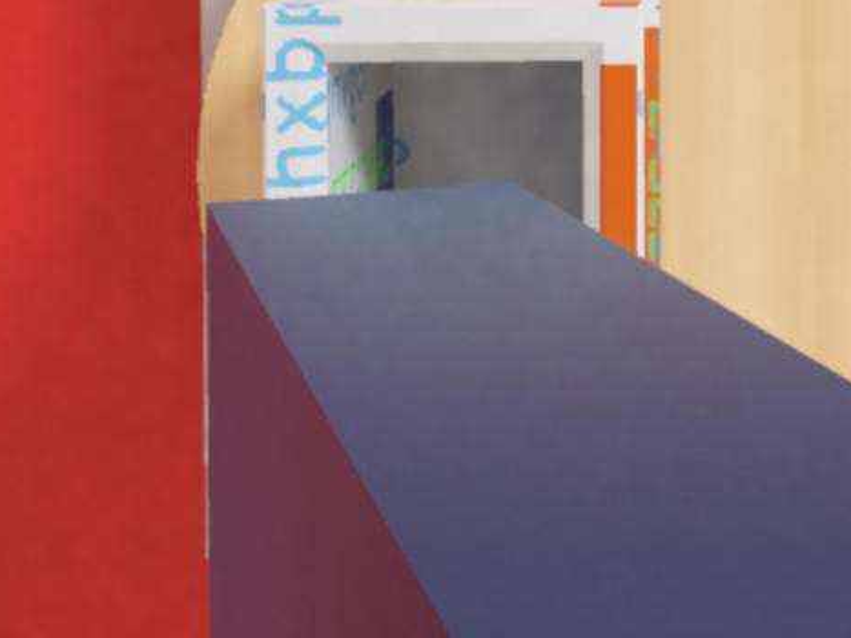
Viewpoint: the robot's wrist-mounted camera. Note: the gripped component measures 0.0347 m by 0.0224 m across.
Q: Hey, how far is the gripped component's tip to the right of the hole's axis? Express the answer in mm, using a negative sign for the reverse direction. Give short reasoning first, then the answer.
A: Tip at [364, 423], hole at [454, 256]
Gap along the axis ≈ 35.5 mm
Pushed straight in, it lands at [426, 307]
Its miss has a component of 27.5 px to the left
Scale that way ≈ 10.67 px/mm
Offset = 27.5 / 10.67 = 2.6 mm
=> -2.6
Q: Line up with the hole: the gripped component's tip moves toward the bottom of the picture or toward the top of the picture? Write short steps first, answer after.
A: Tip at [364, 423], hole at [454, 256]
Gap along the axis ≈ 35.5 mm
Pushed straight in, it lands at [426, 307]
Its miss has a component of 50.7 px toward the bottom of the picture
Scale that way ≈ 10.5 px/mm
Offset = 50.7 / 10.5 = 4.8 mm
=> Up
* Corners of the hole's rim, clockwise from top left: [322, 64], [582, 62], [583, 445], [324, 451]
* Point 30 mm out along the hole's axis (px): [410, 338]
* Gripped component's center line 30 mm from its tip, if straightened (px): [277, 588]
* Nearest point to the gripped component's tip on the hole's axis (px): [399, 358]
